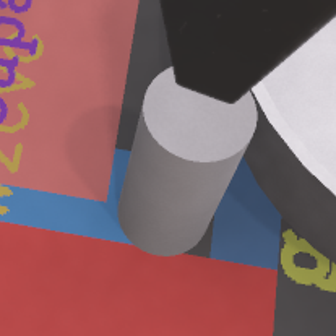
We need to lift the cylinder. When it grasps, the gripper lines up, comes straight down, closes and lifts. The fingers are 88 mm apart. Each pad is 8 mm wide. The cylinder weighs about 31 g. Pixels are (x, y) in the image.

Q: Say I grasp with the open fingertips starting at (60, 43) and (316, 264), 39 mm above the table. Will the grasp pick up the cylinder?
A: Yes.
